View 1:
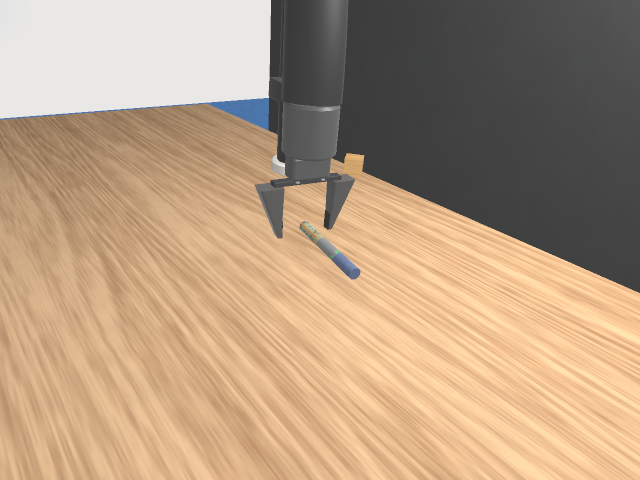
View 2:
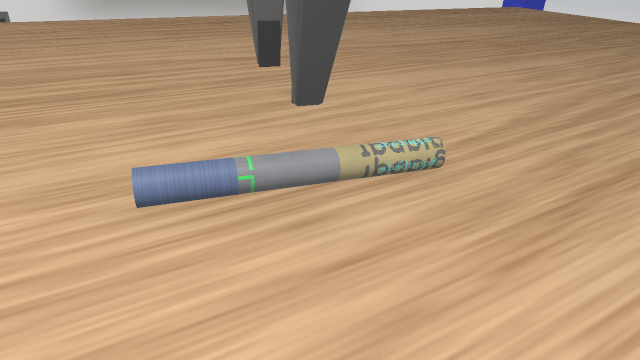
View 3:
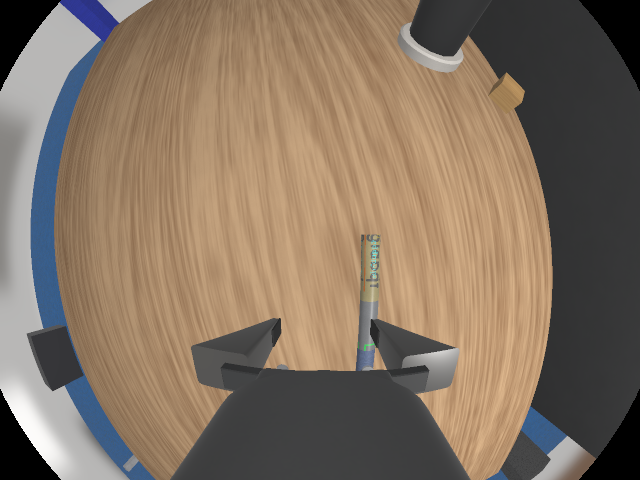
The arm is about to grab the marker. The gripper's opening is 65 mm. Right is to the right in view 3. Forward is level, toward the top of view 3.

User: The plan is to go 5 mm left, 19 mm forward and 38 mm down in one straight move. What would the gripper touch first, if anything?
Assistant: The marker
